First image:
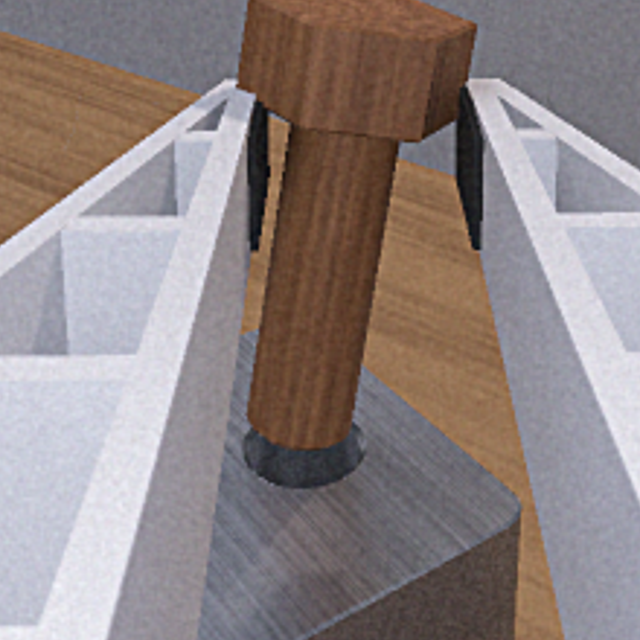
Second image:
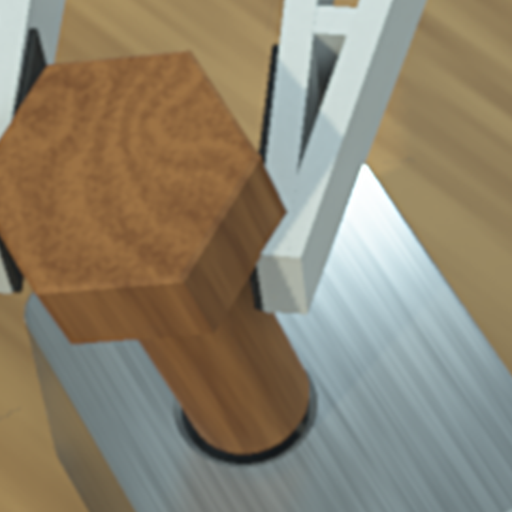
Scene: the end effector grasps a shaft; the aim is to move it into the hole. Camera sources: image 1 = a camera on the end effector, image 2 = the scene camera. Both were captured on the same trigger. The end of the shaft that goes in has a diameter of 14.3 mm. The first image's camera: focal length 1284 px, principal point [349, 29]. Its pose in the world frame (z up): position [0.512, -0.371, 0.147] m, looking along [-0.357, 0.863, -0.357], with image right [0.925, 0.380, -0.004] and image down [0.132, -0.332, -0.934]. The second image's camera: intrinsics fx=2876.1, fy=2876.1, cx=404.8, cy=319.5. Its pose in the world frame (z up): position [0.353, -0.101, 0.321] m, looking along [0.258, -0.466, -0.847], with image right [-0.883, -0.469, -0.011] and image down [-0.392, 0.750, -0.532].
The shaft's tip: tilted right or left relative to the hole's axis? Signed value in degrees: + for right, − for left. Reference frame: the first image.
-9
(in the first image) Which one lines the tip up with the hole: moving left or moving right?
Right
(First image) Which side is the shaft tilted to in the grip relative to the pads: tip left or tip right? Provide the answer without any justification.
Left
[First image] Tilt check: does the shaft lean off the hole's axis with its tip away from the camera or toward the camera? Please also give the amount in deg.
8° toward
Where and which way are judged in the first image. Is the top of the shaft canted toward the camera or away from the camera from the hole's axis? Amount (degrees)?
8° away
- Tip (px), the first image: [297, 427]
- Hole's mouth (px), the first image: [304, 445]
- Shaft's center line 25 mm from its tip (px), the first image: [324, 256]
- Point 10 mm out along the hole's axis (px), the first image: [303, 383]
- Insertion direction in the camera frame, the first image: [0.00, 0.93, 0.36]
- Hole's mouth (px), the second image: [245, 404]
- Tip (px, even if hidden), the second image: [251, 400]
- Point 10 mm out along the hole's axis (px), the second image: [240, 359]
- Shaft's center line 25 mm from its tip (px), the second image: [198, 311]
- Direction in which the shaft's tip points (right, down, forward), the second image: [0.18, 0.41, 0.89]
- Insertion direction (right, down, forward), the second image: [0.01, 0.53, 0.85]
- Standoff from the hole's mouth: 2.3 mm
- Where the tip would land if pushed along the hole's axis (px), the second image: [252, 410]
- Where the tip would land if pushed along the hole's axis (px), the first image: [297, 442]
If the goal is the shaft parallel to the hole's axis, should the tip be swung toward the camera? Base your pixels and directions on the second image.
Yes
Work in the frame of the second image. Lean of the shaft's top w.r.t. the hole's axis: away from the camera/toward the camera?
Toward
